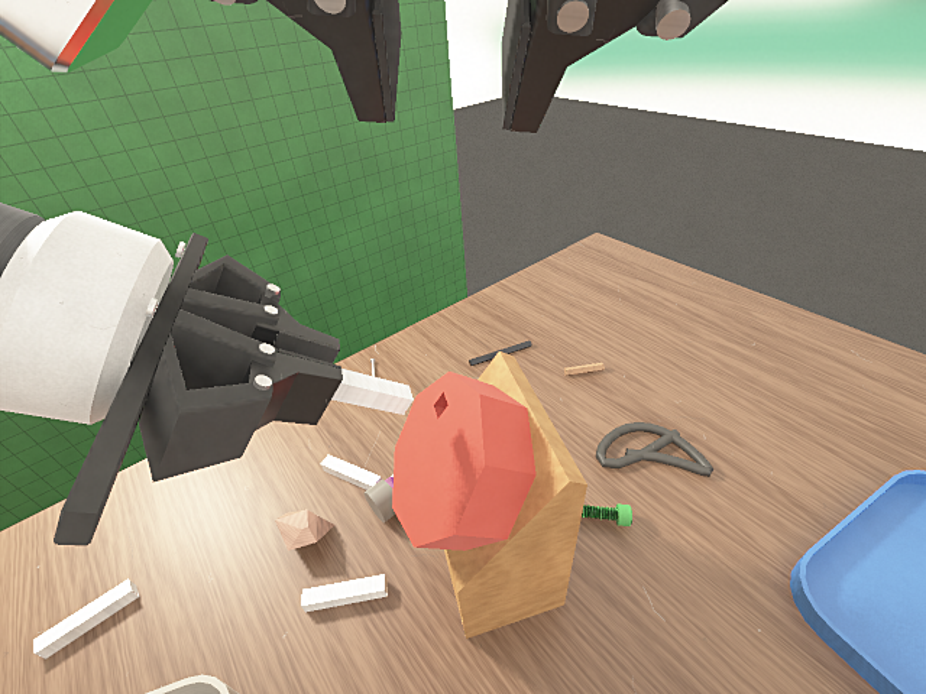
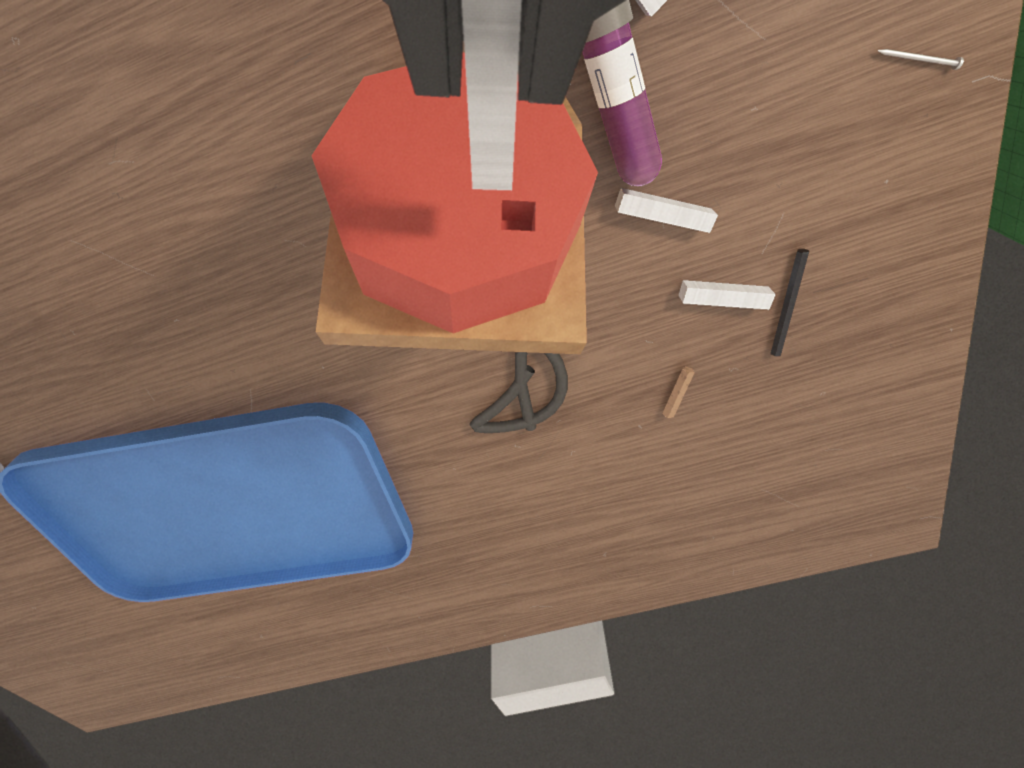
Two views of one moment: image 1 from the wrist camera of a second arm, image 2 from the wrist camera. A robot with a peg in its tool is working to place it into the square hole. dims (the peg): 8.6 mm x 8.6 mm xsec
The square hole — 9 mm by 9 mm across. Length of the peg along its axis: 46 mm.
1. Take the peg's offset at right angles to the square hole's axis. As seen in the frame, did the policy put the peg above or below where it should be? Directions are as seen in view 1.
Below
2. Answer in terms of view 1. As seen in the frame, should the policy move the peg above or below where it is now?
Above
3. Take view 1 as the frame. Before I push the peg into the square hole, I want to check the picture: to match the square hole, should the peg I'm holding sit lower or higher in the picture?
higher
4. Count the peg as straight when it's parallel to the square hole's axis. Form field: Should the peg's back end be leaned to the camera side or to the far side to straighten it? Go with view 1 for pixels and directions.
The back end should be leaned 2° to the far side.
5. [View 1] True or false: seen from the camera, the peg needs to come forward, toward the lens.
False
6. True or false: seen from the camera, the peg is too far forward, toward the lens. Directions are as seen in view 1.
True
